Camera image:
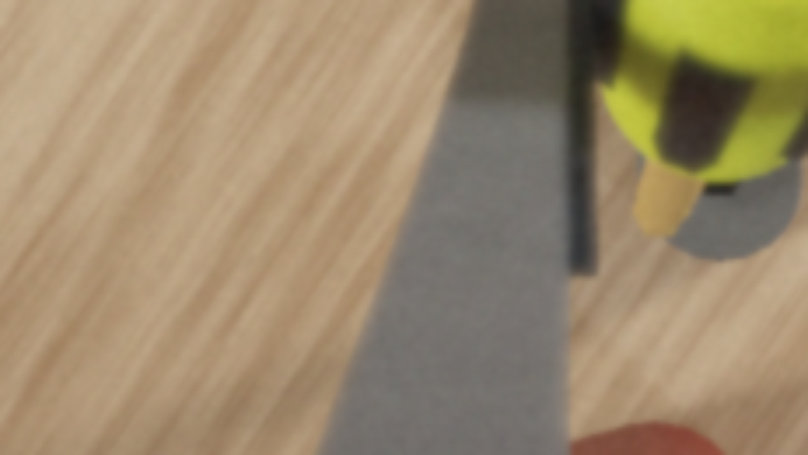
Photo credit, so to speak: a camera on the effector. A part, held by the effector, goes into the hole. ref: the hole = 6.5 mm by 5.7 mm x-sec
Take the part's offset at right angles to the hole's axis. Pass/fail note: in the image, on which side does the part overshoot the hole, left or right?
Left

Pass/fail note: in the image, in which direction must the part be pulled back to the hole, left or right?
Right

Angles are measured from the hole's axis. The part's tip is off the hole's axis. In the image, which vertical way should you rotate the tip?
Up

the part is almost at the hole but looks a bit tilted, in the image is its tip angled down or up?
its tip is angled down.

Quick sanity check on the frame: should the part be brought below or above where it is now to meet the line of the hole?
Above

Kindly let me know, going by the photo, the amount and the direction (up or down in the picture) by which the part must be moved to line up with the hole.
Up, 4 mm

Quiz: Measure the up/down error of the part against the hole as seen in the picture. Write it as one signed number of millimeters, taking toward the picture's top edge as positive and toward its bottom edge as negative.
-4 mm
